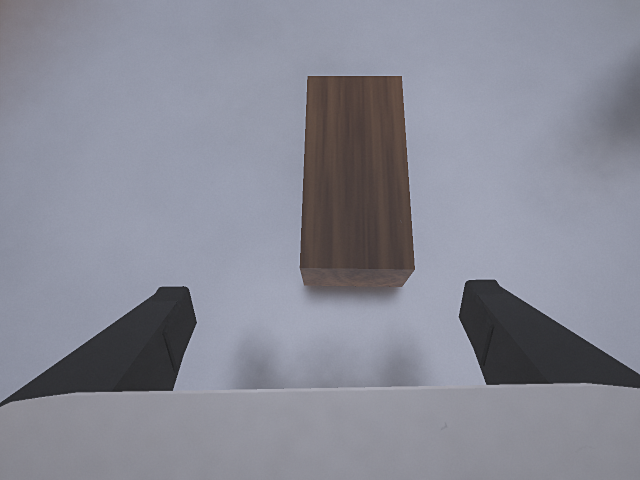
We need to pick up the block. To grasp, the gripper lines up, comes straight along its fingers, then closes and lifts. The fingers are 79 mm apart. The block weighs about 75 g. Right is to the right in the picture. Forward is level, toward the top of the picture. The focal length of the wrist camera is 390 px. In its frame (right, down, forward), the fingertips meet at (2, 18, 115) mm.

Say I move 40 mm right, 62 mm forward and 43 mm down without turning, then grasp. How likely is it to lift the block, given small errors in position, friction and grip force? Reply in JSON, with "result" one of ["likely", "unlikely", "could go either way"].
{"result": "unlikely"}

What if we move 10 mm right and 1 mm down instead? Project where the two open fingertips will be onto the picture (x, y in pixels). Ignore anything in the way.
(227, 305) and (494, 299)

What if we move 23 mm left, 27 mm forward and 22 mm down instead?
(159, 246) and (370, 241)

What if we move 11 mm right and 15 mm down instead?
(242, 314) and (481, 309)

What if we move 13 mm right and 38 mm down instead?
(259, 324) and (465, 319)

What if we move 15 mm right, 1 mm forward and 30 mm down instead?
(260, 317) and (474, 312)

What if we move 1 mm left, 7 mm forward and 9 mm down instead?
(203, 289) and (447, 283)
